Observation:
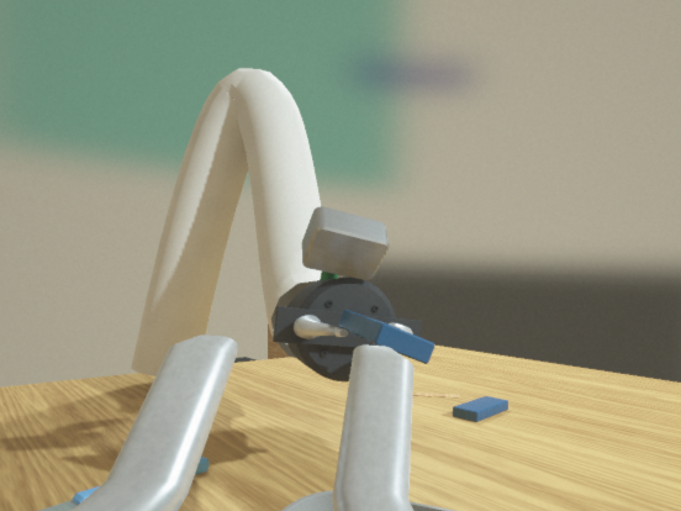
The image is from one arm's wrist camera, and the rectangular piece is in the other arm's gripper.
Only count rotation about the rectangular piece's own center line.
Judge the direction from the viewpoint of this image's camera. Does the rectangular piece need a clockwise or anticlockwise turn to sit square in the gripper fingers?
Anticlockwise
